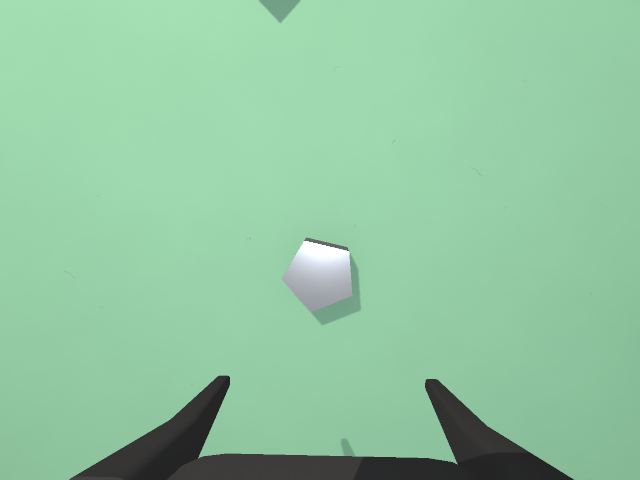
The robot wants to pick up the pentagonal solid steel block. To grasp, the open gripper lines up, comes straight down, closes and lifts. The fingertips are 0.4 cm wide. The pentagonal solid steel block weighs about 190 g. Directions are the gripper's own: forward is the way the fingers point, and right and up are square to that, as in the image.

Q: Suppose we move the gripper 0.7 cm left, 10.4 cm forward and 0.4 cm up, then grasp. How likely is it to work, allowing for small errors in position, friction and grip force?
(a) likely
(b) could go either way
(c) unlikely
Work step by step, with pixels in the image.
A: Open fingertips: (267, 284) and (365, 285)
Their height above the table: 0.5 cm
Way in: clear.
The fingers overlap it by 1.2 cm from their tips.
Width at the pads: 4.0 cm
Once gripped, the pads press on it about 20° from head-on.
Weight: about 190 g
Center of mass: (319, 272), 0.9 cm horizontally from the middle of where it's gripped
The pads can hold that.
Answer: a

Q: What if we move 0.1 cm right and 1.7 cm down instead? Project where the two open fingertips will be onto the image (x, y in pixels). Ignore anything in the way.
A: (235, 427) and (426, 431)

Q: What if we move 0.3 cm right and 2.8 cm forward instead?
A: (258, 342) and (411, 344)
